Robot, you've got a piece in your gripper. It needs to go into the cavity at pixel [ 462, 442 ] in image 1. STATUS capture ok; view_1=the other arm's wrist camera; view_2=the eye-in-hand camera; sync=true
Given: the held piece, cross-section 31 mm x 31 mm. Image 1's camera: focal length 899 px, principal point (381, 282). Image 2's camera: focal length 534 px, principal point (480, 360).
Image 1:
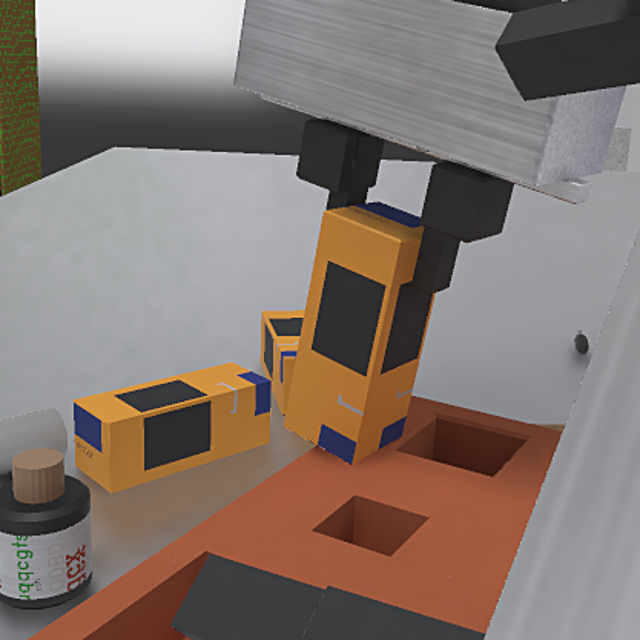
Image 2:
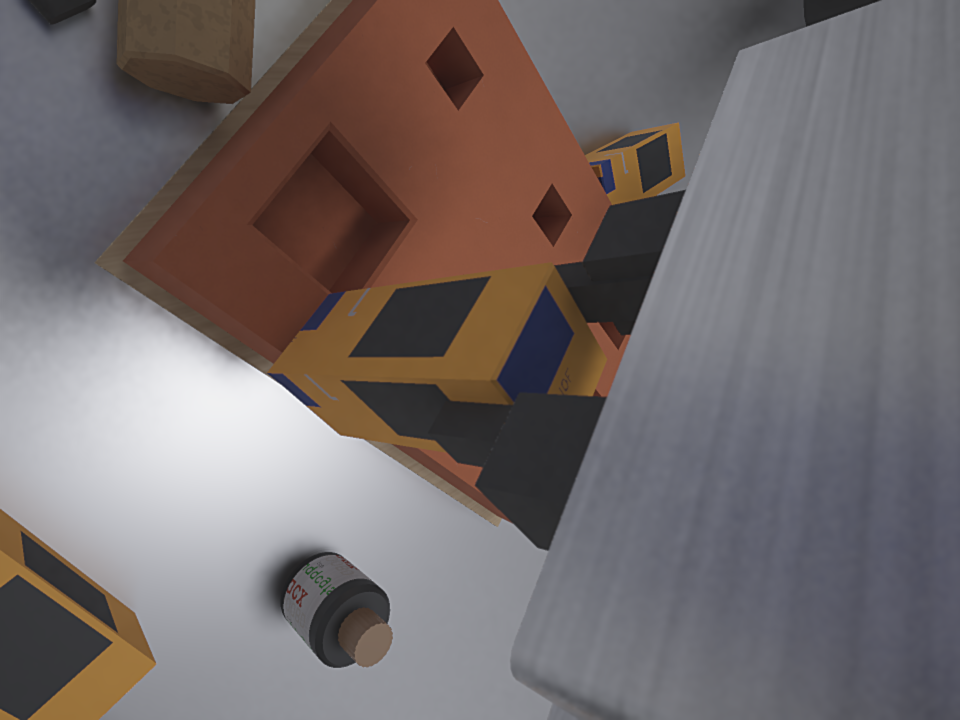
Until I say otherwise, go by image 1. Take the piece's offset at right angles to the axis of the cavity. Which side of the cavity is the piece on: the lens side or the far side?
the lens side
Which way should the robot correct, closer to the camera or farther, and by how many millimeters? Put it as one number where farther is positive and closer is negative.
+5.6 mm
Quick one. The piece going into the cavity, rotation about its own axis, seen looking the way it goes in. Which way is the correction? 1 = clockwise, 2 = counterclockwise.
2
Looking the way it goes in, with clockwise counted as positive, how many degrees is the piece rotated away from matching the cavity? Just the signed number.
+7
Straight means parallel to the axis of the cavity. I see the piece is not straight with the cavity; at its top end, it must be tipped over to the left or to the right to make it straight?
It must be tipped to the left.
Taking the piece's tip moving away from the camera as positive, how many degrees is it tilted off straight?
5°
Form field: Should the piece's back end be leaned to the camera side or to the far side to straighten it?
The back end should be leaned 5° to the far side.
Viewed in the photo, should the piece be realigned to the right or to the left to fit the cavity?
Right
